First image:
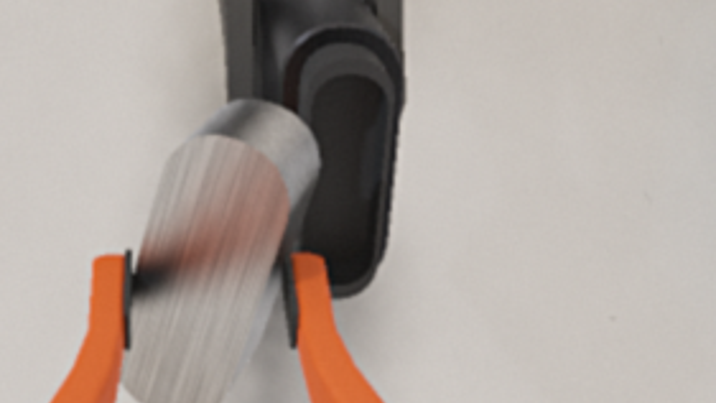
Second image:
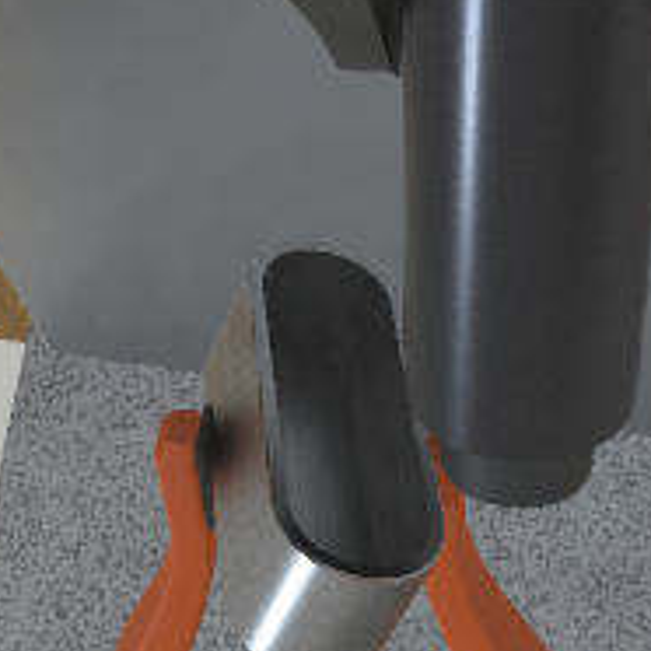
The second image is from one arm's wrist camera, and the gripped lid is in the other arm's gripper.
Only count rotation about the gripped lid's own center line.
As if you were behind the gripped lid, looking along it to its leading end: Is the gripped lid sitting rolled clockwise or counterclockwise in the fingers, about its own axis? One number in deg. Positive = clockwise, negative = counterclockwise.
+15
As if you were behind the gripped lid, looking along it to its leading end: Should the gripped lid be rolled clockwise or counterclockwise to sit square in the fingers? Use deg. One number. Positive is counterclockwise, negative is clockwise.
+15
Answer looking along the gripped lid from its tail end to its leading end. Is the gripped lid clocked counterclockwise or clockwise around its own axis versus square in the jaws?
clockwise
